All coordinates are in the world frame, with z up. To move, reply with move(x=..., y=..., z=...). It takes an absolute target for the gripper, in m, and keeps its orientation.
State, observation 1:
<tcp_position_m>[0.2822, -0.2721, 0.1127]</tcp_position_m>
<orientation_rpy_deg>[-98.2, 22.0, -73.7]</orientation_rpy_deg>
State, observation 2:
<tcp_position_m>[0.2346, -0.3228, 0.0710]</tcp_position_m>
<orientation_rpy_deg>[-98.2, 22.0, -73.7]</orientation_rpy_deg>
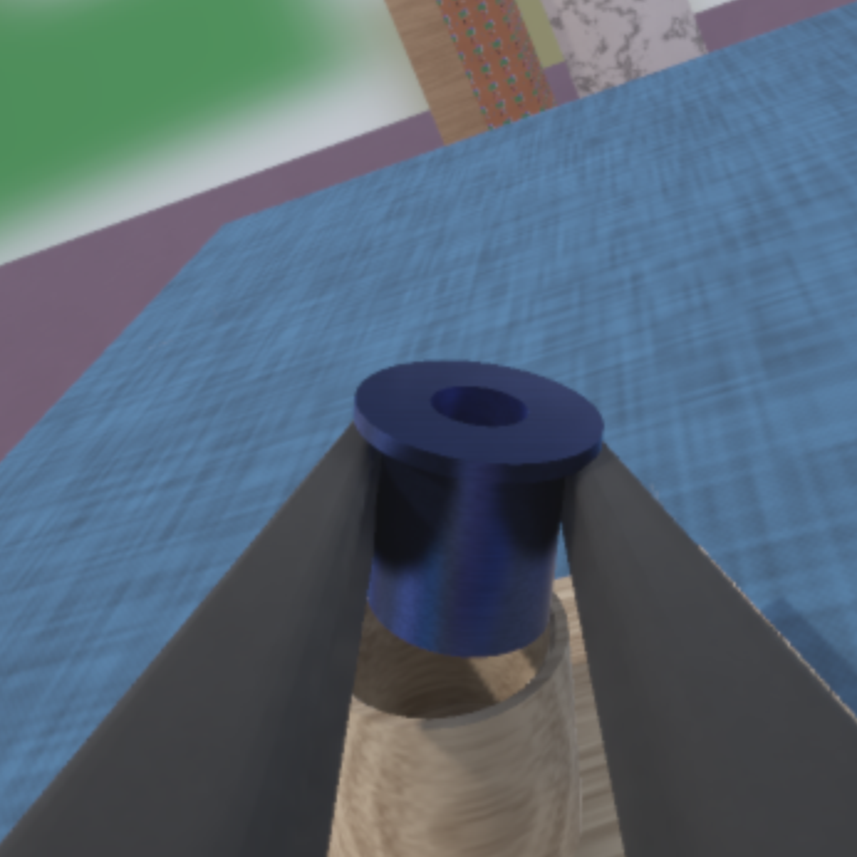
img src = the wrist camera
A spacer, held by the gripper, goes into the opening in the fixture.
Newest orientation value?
[-98.2, 22.0, -73.7]
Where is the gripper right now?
[0.2346, -0.3228, 0.0710]
